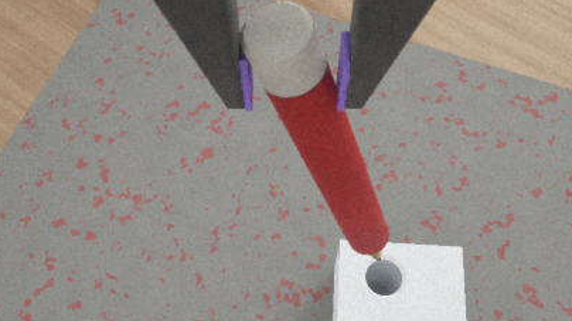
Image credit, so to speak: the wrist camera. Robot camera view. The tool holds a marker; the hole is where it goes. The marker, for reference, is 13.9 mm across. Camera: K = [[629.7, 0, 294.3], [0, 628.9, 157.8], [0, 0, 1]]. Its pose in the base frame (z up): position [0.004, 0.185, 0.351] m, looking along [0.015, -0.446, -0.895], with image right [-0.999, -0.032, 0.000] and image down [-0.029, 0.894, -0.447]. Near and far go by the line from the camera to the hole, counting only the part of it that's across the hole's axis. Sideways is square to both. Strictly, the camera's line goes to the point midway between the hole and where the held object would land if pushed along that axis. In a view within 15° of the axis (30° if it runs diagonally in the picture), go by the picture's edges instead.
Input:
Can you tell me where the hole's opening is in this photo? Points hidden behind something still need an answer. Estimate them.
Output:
[384, 276]
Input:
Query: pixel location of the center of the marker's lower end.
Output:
[378, 259]
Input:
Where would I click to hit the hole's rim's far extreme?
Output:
[391, 260]
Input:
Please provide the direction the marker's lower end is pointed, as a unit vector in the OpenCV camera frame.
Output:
[0.26, 0.45, 0.86]
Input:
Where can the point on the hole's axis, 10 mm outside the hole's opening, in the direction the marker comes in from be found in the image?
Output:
[387, 269]
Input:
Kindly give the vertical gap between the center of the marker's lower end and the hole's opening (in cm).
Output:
2.12 cm
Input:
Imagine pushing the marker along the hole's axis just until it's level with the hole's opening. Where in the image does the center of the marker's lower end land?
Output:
[372, 275]
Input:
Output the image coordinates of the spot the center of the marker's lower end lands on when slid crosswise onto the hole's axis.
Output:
[391, 260]
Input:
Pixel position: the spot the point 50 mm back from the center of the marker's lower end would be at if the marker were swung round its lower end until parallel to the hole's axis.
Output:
[399, 207]
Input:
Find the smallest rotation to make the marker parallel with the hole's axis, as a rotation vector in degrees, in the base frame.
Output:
[-1, -15, 0]
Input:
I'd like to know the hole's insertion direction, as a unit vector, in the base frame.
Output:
[0.00, 0.00, -1.00]
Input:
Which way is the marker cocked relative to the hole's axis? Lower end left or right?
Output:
Right
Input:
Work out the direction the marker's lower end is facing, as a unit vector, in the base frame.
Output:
[-0.26, 0.01, -0.97]
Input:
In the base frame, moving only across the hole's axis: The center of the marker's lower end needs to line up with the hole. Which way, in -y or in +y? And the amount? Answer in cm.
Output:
+y, 0.02 cm
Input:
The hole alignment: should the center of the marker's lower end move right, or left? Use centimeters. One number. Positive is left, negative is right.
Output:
-0.43
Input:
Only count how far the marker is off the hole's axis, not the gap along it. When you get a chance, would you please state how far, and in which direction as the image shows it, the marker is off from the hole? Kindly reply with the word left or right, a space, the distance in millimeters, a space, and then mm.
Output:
left 4.3 mm
